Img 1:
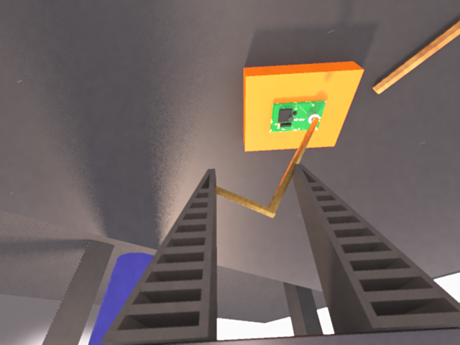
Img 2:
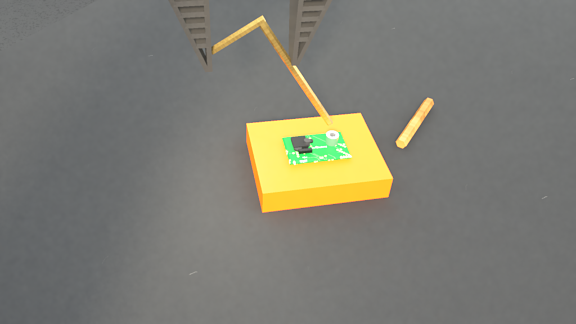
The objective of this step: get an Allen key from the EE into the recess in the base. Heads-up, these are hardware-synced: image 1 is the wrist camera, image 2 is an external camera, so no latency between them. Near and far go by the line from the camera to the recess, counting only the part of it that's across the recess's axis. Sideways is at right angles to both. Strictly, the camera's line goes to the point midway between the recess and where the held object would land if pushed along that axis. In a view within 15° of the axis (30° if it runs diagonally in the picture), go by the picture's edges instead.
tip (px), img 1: (316, 119)
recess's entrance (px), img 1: (313, 119)
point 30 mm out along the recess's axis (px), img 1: (329, 145)
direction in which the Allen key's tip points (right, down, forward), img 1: [0.49, -0.66, 0.58]
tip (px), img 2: (330, 123)
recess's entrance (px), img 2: (332, 134)
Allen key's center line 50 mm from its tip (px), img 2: (292, 67)
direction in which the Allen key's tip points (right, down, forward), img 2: [0.47, 0.55, 0.69]
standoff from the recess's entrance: 5.7 mm
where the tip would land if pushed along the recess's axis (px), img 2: (329, 131)
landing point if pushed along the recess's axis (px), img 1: (313, 114)
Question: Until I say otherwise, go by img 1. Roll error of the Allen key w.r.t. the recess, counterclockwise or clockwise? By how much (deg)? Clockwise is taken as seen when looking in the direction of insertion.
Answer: Can't tell exactly from this view: somewhere between 10 deg clockwise and 28 deg counterclockwise. A closer look or another angle would help.
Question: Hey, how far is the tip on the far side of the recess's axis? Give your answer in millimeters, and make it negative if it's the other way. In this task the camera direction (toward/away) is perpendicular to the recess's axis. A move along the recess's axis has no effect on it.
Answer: -3.6
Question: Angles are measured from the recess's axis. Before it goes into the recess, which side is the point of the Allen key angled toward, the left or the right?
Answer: It's angled toward the right.
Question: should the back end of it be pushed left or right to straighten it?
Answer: right
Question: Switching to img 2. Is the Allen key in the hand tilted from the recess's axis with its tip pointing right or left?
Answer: right
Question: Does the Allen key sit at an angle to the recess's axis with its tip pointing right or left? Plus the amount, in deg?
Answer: right, 29 deg
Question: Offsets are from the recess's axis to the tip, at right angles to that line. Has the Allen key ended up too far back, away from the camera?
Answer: Yes
